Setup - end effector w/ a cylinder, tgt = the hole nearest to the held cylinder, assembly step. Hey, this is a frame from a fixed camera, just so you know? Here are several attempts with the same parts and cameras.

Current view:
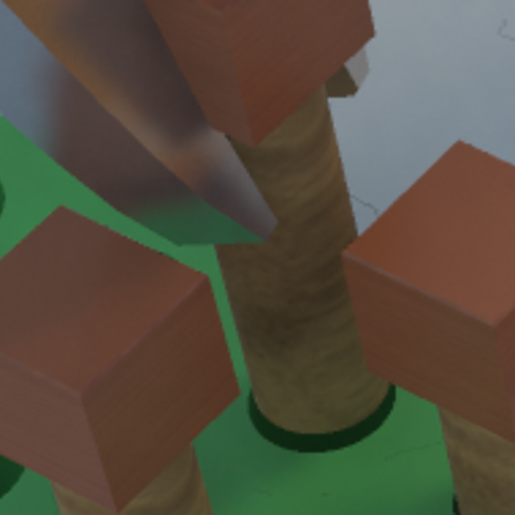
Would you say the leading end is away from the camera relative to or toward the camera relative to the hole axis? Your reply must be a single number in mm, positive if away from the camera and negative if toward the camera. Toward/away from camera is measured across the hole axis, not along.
0.9
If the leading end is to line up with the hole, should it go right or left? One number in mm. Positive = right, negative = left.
-0.5
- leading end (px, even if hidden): (323, 391)
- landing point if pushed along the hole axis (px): (324, 393)

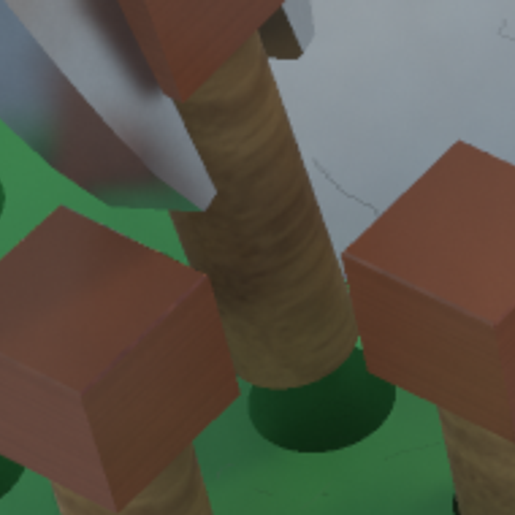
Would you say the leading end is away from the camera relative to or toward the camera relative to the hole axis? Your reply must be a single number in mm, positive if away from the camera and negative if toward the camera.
3.8
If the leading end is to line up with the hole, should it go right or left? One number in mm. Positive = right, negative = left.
2.2
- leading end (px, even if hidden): (294, 345)
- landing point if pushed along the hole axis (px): (304, 384)

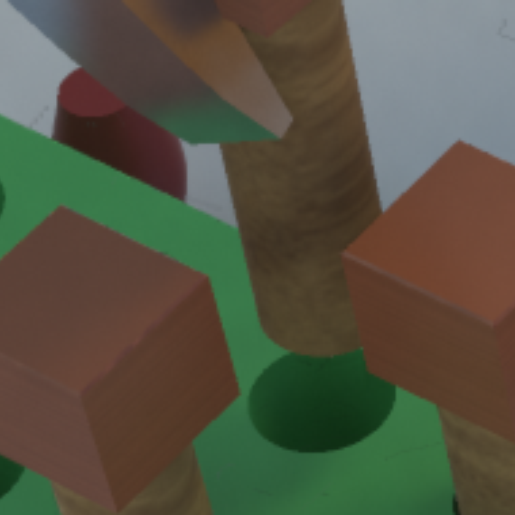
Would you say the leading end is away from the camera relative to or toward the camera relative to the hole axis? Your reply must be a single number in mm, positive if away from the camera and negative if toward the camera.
-3.4
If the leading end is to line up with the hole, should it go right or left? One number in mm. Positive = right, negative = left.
-4.4
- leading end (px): (330, 316)
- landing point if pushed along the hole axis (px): (352, 406)

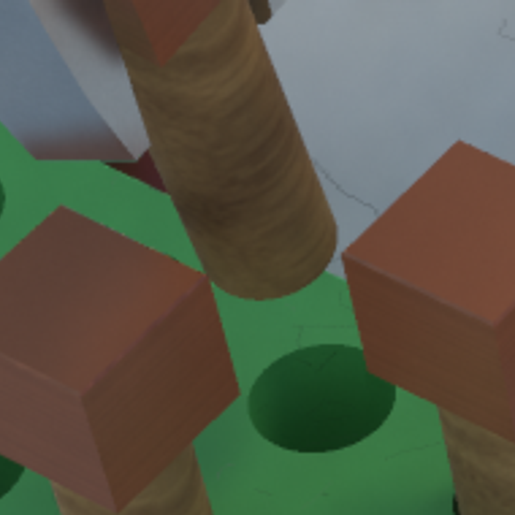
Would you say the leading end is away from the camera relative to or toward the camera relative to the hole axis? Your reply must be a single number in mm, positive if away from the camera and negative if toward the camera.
6.6
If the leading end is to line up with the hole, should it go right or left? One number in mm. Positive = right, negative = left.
2.0
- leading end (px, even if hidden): (271, 249)
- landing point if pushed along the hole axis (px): (302, 372)

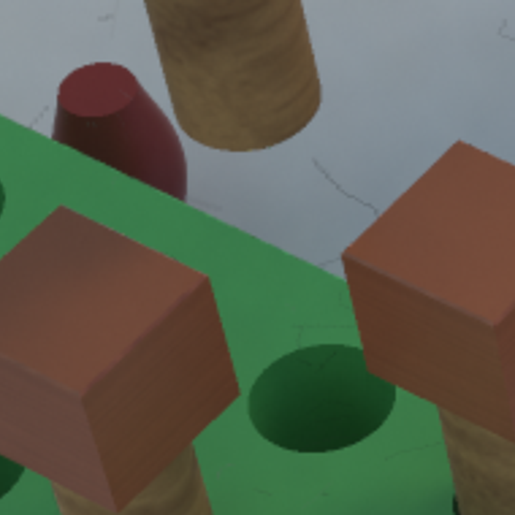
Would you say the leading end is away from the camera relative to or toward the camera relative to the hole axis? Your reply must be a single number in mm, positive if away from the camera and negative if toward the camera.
0.0
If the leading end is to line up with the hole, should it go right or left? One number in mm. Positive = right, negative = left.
0.0
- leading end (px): (250, 109)
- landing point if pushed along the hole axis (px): (322, 397)

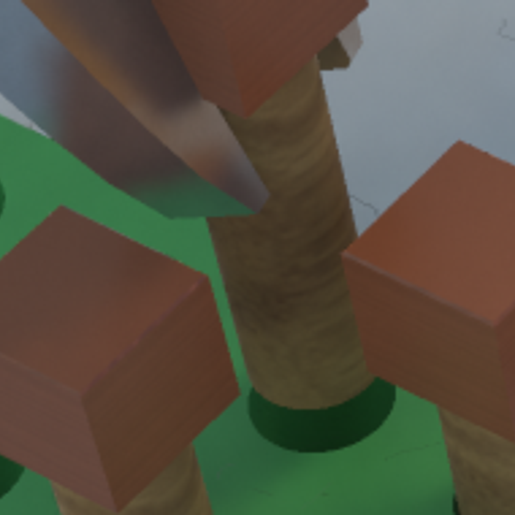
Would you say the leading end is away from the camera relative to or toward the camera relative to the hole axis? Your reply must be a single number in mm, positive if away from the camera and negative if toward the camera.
0.8
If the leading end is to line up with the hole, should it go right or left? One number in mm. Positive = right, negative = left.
-0.4
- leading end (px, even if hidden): (317, 367)
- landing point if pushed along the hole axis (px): (323, 394)

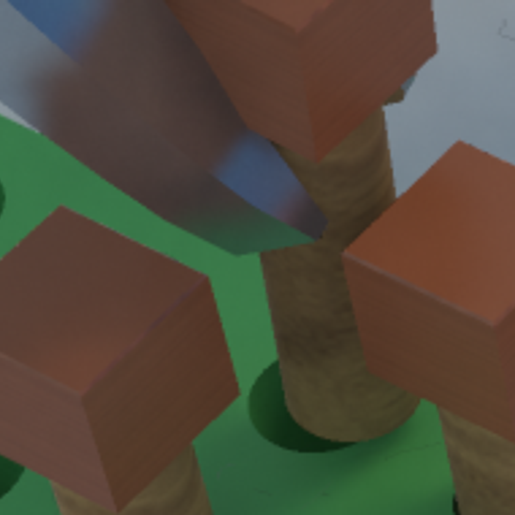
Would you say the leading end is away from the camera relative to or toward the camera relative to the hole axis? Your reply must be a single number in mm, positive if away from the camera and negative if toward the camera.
-3.8
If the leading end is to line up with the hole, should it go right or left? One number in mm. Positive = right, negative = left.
-5.2
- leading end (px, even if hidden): (355, 398)
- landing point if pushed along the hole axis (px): (357, 407)

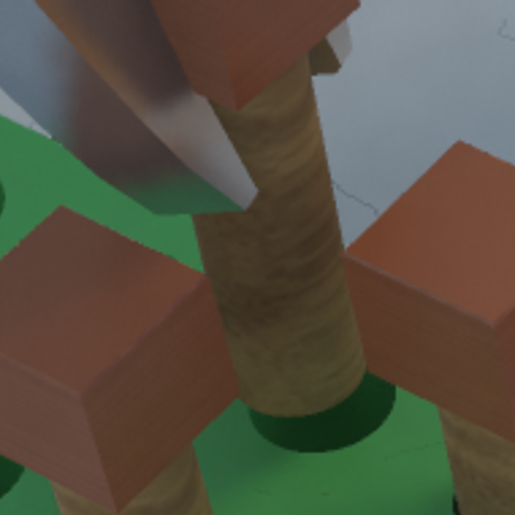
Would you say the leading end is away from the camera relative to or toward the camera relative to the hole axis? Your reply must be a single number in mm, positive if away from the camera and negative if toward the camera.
1.8
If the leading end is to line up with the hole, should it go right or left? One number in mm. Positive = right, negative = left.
2.8
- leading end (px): (299, 377)
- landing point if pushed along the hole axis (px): (303, 394)
